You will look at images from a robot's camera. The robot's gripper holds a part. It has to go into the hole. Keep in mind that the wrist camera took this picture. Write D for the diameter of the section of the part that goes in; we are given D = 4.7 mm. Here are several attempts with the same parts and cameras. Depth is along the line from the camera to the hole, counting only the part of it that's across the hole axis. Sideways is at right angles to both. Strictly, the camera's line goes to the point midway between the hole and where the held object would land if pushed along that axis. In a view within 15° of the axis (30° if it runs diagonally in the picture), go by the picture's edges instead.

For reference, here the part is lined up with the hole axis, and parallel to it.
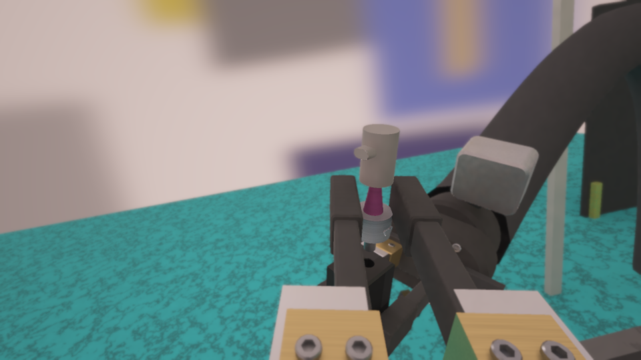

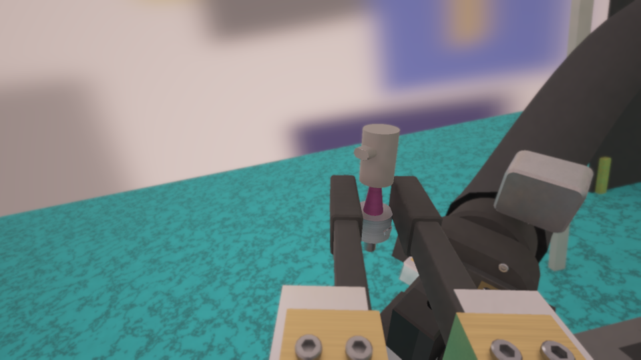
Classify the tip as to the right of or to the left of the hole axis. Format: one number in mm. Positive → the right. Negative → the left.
-27

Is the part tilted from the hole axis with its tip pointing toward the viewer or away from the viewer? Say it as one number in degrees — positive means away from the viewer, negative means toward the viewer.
-5
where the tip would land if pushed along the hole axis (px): (365, 284)

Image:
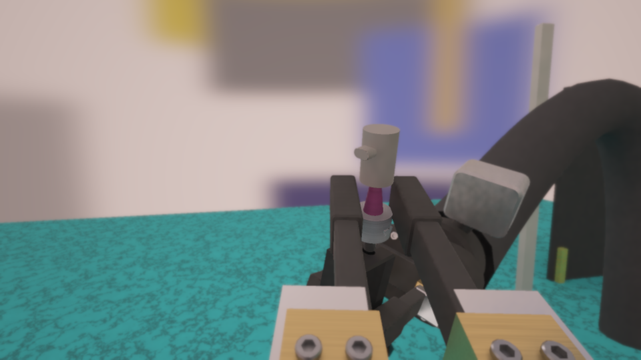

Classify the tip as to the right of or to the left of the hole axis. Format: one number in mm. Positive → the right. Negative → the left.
0

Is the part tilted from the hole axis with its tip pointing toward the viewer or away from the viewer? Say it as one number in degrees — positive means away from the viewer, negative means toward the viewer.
9
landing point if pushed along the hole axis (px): (368, 250)

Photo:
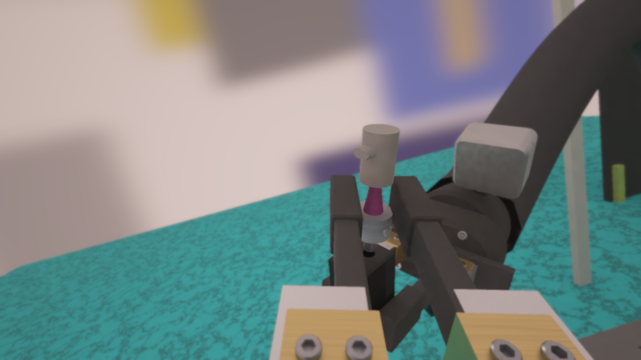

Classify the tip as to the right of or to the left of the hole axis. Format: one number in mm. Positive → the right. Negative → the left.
0

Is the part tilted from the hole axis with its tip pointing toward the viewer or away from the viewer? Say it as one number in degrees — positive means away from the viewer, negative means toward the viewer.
1
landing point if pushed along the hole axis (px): (369, 257)

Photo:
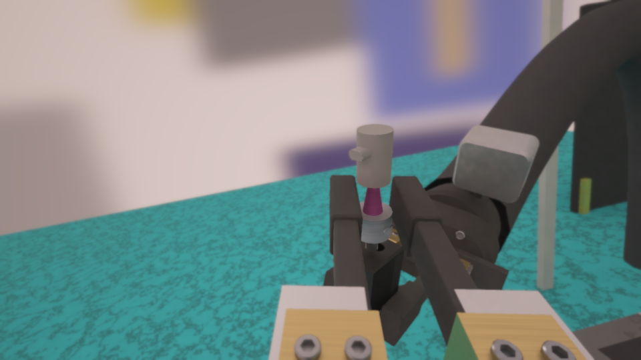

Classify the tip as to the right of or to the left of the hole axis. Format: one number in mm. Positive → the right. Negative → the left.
-2

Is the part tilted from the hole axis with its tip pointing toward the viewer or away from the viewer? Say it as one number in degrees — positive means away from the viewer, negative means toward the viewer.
1
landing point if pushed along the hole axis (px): (371, 251)

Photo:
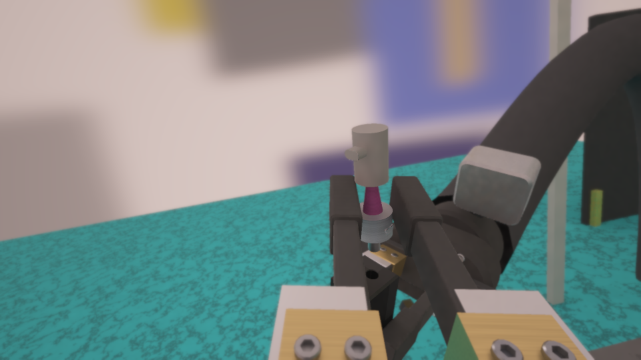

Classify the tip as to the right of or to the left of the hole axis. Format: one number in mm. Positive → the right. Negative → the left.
0
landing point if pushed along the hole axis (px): (372, 270)

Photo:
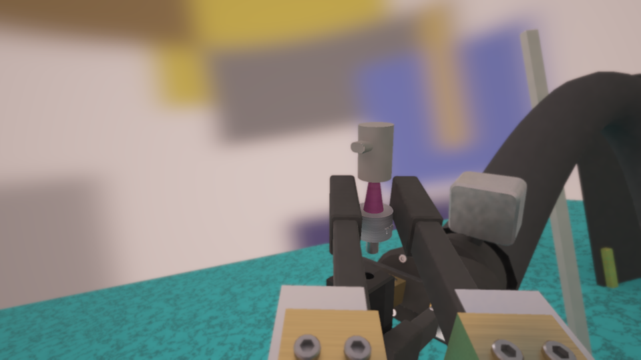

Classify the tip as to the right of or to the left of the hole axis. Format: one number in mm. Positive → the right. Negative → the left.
1

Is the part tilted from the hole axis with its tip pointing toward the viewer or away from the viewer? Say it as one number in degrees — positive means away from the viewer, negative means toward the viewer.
6
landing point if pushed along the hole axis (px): (371, 279)

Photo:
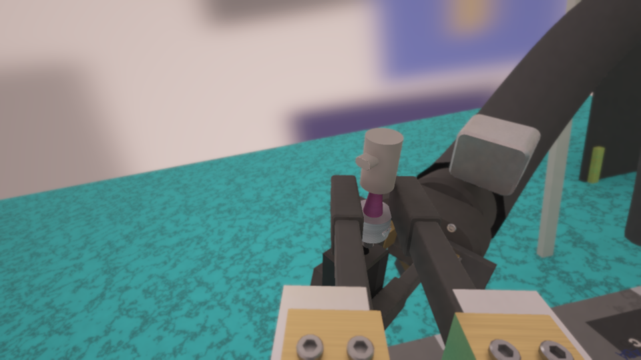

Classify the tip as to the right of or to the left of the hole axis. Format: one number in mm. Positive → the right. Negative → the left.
2

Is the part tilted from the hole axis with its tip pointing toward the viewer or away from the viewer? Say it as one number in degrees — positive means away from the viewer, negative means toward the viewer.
2
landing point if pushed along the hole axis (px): (367, 250)
